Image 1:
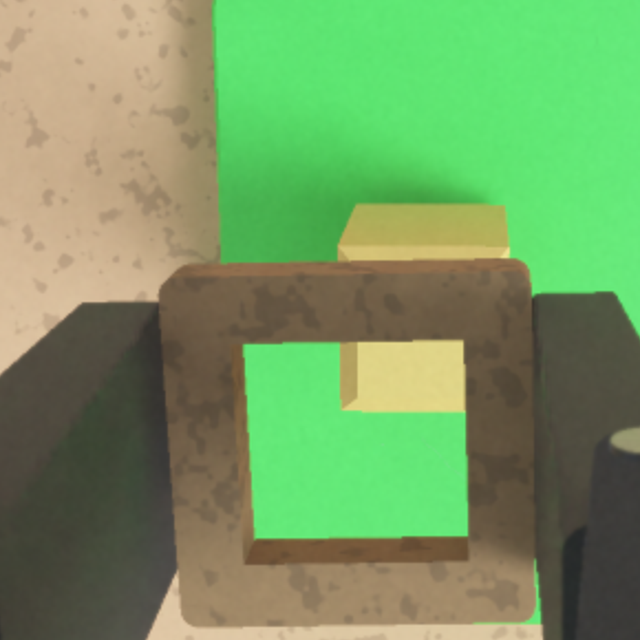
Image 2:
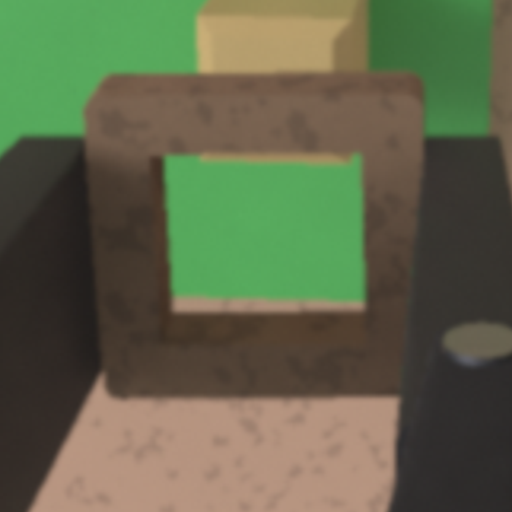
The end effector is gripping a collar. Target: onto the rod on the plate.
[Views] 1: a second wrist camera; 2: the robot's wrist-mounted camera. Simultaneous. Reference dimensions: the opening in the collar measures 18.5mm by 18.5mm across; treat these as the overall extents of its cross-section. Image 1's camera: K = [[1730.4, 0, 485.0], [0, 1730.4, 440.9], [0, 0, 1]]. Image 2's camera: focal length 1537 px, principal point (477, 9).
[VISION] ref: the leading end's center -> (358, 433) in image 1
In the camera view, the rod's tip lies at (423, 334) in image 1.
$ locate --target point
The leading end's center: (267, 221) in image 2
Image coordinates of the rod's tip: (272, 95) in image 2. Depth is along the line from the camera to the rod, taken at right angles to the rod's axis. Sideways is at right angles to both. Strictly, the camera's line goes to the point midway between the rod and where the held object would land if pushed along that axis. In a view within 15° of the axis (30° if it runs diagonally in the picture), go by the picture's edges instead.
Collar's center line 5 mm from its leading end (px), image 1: (353, 449)
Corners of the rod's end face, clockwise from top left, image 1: (355, 268), (490, 269), (489, 398), (357, 397)
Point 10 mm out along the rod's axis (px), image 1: (420, 356)
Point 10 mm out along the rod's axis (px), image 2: (260, 124)
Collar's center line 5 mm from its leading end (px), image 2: (261, 243)
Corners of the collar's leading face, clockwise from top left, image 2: (98, 72), (424, 70), (427, 361), (119, 363)
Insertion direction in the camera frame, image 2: [0.00, -0.26, 0.97]
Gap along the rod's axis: 37 mm
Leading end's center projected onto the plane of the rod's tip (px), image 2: (309, 96)
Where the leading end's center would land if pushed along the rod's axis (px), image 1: (381, 334)

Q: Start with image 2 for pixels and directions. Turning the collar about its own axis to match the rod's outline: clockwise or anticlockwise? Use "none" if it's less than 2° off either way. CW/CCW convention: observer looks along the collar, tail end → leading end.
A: none

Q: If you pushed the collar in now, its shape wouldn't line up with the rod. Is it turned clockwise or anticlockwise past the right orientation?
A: It's turned anticlockwise past it.

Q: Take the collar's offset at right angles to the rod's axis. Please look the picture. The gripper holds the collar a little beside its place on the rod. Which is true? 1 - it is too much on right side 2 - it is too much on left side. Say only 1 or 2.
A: 1

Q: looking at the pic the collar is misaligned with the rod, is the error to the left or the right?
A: to the right
